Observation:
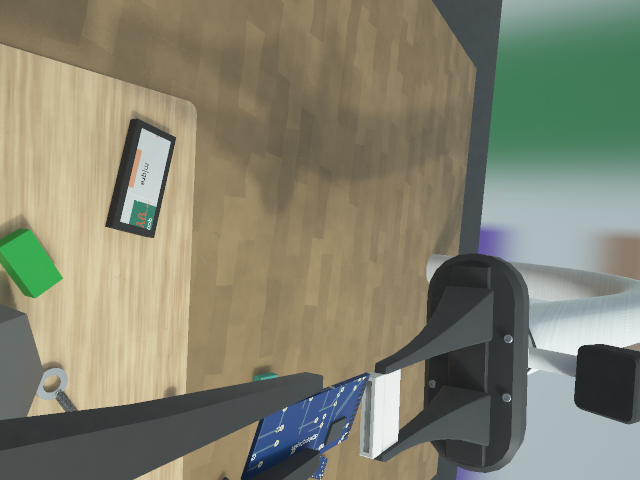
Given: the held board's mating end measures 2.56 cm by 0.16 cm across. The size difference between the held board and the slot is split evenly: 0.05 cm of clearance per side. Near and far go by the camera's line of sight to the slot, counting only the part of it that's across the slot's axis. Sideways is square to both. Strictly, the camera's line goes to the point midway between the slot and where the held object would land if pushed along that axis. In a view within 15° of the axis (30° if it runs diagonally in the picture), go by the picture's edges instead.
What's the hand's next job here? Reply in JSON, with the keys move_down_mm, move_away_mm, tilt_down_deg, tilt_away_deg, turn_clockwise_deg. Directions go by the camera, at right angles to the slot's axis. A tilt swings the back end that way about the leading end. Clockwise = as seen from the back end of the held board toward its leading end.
{"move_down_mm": 5.0, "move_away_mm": 4.1, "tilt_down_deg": 0, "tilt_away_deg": 0, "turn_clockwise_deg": -18}
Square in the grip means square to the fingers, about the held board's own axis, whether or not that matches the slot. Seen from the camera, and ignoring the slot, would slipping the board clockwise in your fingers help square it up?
No
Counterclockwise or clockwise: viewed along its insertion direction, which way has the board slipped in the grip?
It has slipped clockwise in the grip.
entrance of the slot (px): [367, 416]
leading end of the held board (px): [357, 405]
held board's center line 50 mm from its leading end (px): [269, 448]
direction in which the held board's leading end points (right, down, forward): [0.54, 0.06, 0.84]
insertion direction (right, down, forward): [0.54, 0.06, 0.84]
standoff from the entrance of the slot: 9.6 mm
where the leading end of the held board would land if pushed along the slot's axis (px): [369, 399]
